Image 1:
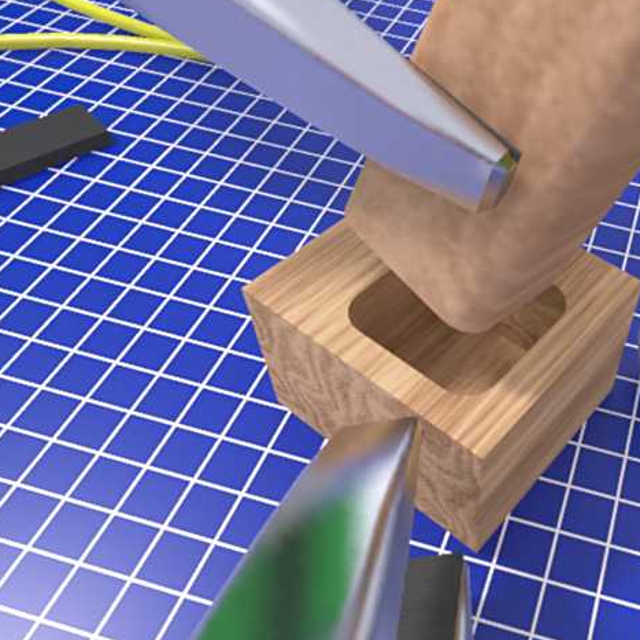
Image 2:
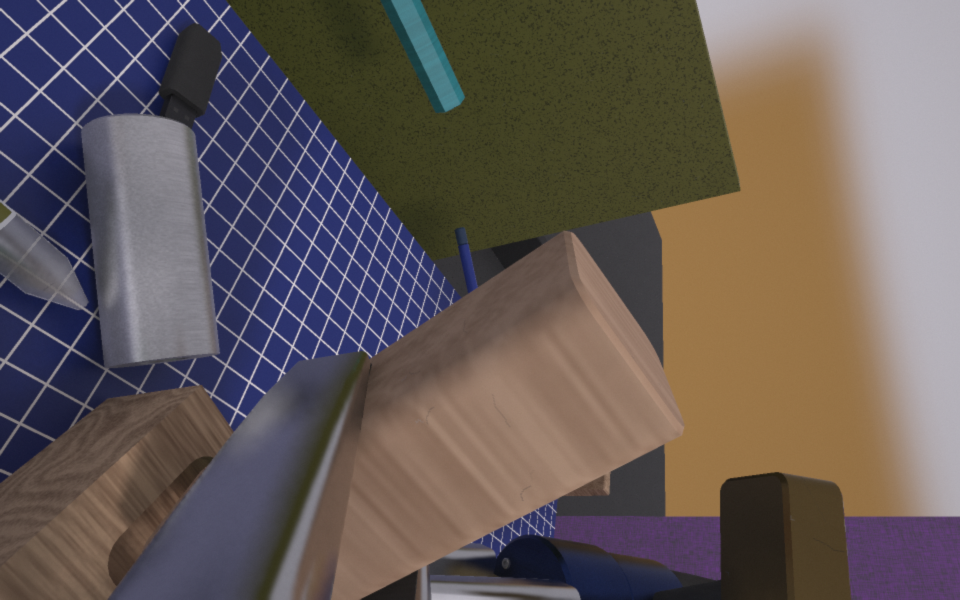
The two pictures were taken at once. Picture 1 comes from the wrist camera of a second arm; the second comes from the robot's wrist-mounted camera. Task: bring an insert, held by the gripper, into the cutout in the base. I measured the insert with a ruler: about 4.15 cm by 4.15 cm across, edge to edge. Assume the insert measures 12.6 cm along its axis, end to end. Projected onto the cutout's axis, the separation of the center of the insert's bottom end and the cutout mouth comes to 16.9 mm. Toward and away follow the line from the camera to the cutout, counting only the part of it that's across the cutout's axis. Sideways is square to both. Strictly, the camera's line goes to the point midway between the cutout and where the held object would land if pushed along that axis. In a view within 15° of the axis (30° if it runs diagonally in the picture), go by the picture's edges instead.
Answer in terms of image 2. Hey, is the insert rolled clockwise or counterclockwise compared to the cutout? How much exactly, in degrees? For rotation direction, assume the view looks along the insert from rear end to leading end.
clockwise, 1.4 degrees
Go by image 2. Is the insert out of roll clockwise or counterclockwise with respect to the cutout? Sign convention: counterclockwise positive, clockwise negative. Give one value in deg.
-1.4
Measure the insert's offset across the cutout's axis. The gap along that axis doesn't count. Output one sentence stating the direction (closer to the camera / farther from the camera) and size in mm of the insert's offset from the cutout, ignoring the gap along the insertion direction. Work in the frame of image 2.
The insert is 3 mm closer to the camera.
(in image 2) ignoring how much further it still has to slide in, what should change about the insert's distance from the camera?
make it farther
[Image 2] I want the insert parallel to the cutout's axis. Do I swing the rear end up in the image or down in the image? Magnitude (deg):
down, 23.2 degrees
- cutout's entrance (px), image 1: [459, 306]
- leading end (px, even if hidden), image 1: [455, 246]
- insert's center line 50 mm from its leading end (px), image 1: [563, 67]
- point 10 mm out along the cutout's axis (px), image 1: [460, 277]
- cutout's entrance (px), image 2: [198, 549]
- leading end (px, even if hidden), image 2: [227, 555]
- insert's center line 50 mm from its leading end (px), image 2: [361, 476]
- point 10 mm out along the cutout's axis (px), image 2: [221, 550]
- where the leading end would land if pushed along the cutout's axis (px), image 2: [187, 553]
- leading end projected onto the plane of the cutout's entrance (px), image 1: [455, 295]
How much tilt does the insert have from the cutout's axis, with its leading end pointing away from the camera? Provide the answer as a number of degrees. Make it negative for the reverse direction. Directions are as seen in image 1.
-1.2
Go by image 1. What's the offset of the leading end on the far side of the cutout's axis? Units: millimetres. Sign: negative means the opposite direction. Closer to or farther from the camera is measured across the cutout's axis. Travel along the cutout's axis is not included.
+3
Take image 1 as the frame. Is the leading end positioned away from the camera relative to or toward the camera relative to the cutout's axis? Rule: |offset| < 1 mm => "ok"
away
